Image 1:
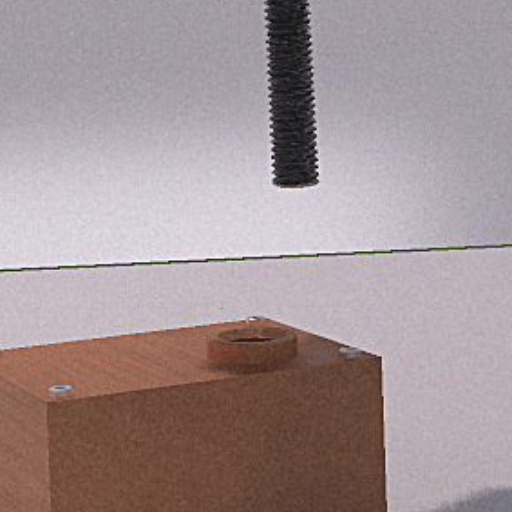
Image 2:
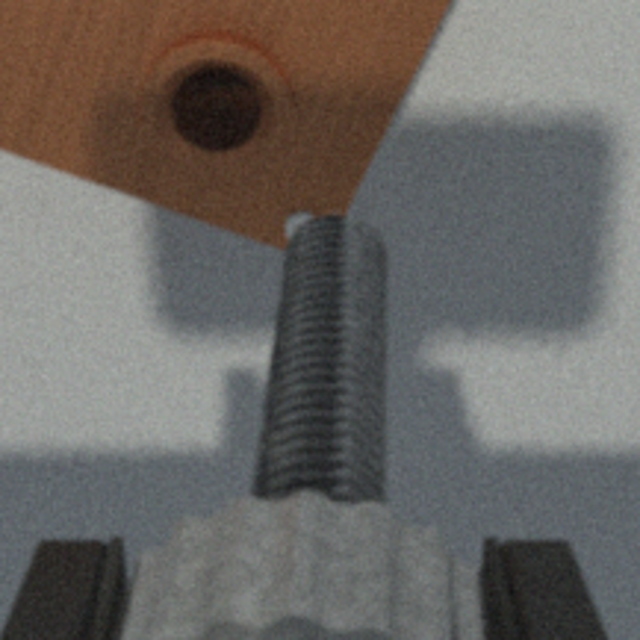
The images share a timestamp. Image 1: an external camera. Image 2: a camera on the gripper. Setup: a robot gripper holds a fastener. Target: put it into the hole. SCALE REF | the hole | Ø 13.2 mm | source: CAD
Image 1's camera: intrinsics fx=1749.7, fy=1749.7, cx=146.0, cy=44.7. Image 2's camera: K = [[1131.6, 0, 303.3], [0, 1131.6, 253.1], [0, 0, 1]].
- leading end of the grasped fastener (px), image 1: [295, 184]
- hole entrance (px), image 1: [251, 335]
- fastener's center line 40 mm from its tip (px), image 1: [288, 23]
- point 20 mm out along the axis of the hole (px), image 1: [248, 253]
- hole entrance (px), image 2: [215, 116]
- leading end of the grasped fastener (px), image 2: [336, 254]
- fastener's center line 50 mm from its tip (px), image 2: [311, 593]
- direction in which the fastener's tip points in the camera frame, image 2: [0.06, -0.53, 0.84]
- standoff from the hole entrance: 35.1 mm
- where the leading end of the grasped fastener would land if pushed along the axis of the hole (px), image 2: [330, 130]
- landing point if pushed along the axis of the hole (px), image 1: [301, 325]
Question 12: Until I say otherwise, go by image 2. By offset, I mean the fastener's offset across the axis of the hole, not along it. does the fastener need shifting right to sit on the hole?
no
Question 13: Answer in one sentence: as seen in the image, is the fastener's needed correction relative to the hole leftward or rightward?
Its needed correction is leftward.
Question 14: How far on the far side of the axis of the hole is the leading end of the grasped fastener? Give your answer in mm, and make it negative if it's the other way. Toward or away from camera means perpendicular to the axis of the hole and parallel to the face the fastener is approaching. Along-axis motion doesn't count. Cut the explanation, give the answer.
1.0
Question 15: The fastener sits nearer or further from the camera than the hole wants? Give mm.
Further, 1.0 mm.
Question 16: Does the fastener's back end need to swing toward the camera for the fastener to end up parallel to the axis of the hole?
yes
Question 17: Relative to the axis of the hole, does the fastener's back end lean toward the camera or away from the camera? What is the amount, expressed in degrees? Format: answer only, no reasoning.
away, 2.3°
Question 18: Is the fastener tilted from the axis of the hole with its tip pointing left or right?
right
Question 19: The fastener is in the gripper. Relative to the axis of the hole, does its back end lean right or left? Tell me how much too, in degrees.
left, 3.5°
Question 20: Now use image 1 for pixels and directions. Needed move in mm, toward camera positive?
11.1 mm
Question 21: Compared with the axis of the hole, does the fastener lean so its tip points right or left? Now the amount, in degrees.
right, 0.8°
